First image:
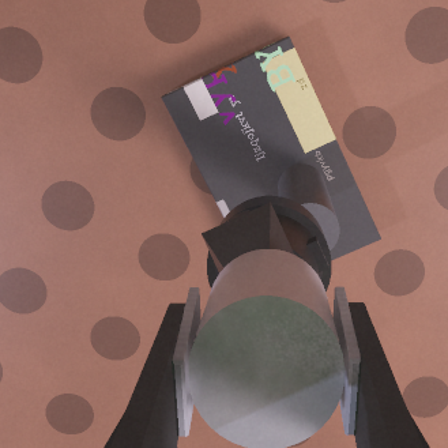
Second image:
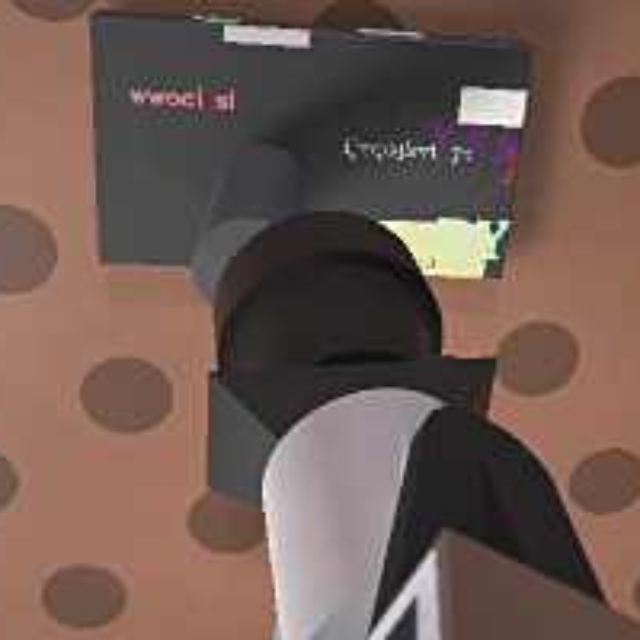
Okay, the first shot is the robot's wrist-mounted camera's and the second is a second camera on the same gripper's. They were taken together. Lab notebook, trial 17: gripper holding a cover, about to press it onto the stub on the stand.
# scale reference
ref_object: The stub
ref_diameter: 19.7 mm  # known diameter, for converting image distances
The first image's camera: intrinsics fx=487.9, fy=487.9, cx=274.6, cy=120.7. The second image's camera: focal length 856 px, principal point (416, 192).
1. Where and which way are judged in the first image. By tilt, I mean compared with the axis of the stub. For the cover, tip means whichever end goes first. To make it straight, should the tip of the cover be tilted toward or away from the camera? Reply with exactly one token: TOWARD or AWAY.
TOWARD
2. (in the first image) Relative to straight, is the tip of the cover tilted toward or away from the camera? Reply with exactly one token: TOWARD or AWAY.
AWAY
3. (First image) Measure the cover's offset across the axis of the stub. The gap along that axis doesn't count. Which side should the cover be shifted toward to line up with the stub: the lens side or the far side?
the far side
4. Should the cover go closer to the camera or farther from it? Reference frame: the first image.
Farther
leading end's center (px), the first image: (269, 251)
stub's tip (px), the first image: (309, 231)
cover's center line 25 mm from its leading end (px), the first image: (268, 287)
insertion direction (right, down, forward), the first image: [-0.01, -0.20, 0.98]
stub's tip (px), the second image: (248, 269)
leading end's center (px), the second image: (320, 304)
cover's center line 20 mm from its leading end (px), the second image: (344, 388)
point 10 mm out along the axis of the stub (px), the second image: (243, 294)
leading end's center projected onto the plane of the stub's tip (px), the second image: (320, 226)
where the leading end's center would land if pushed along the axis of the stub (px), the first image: (269, 210)
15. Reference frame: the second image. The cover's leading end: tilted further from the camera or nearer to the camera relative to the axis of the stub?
nearer
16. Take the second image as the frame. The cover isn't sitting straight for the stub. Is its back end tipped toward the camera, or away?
Away
